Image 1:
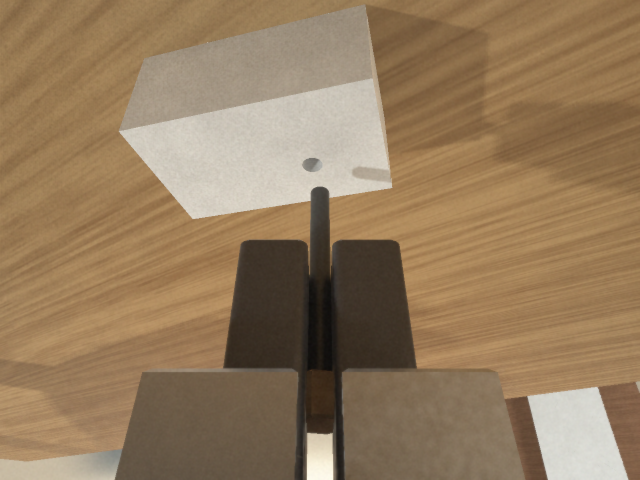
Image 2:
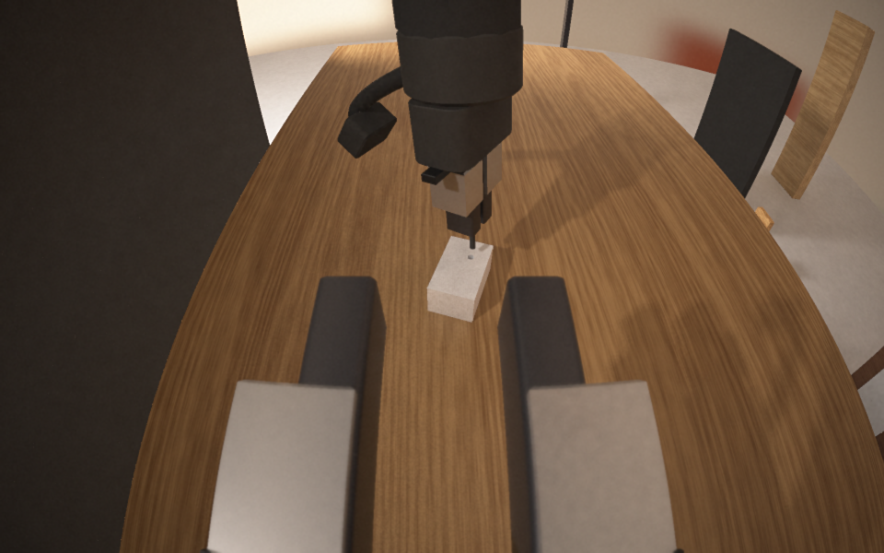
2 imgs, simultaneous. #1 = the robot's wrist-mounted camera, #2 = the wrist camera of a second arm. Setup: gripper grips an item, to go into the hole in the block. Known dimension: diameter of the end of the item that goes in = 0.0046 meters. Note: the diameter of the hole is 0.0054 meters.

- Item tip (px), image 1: (319, 193)
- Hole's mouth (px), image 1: (312, 165)
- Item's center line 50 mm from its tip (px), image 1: (319, 394)
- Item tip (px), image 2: (472, 247)
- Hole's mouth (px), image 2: (470, 257)
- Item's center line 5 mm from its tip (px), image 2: (472, 242)
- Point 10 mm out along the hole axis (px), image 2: (471, 248)
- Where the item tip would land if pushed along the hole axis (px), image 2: (472, 255)
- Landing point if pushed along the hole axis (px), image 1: (320, 165)
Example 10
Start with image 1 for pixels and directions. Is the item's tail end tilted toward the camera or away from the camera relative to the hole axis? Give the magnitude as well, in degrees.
Toward, 6 deg
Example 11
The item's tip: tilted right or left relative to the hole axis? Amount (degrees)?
0 deg
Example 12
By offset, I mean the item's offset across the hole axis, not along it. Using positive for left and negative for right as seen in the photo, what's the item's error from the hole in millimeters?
-2.0 mm
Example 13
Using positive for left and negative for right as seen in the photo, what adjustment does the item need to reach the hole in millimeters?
+2.0 mm
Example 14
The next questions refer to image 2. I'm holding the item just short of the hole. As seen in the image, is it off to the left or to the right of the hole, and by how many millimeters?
To the right, 0.9 mm
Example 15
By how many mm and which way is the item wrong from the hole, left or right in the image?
0.9 mm right
